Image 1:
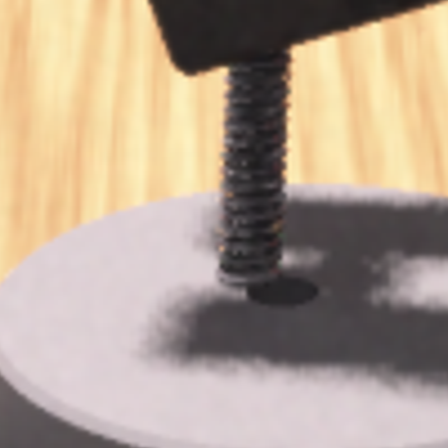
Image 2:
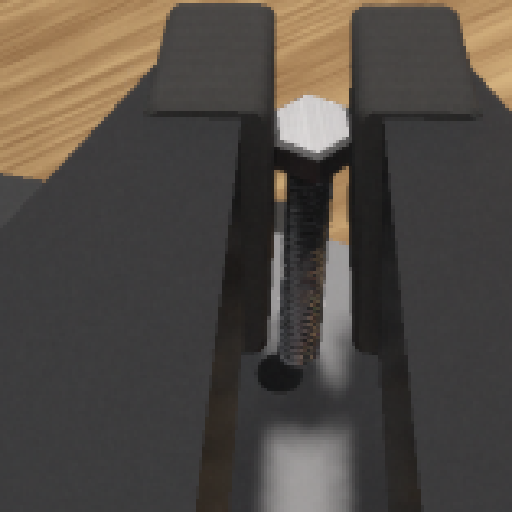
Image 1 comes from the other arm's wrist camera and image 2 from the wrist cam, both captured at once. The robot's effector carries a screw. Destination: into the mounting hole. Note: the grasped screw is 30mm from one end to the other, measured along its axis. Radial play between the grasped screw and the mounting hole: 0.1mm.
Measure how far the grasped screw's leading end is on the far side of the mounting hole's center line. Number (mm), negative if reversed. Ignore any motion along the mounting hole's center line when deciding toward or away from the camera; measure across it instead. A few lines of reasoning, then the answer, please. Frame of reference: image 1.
Image 1: tip at (248, 273), mounting hole at (282, 291)
Image 2: tip at (298, 350), mounting hole at (279, 372)
Let g be the gap along the axis, d the offset away from image 1's camera, and s the offset to the right in image 1
s ≈ -2.0 mm
In image 1 it looks 1.0 mm out along the axis: 0.91 g + 0.41 d = 1.0
In image 2 it looks 1.7 mm across the axis (right is positive): 0.99 d + 0.14 s = 1.7
Solving: g = 0.2 mm, d = 2.0 mm
So: 2.0
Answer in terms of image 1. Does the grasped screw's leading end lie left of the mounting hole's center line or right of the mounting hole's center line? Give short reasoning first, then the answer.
Tip at (248, 273), mounting hole at (282, 291)
Gap along the axis ≈ 0.2 mm
Pushed straight in, it lands at (248, 277)
Its miss has a component of 33.6 px left
Scale that way ≈ 17.17 px/mm
Offset = 33.6 / 17.17 = 2.0 mm
So: left
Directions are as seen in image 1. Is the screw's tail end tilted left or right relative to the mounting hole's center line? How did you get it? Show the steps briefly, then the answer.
Tip at (248, 273)
10 mm back along its center line: (256, 112)
If it were straight, that would be at (247, 113)
The difference has a component of 8.8 px right
At about 17.53 px/mm, that's 8.8 / 17.53 = 0.5 mm
Its tail end leans asin(0.5 / 10) = 3° that way, so its tip points left
So: right
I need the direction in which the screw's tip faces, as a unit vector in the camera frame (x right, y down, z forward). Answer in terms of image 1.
[-0.06, 0.94, 0.32]
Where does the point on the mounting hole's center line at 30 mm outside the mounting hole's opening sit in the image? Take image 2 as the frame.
(280, 136)
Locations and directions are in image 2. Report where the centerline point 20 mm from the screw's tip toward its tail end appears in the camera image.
(307, 208)
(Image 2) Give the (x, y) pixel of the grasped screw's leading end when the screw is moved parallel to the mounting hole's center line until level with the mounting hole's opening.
(298, 352)
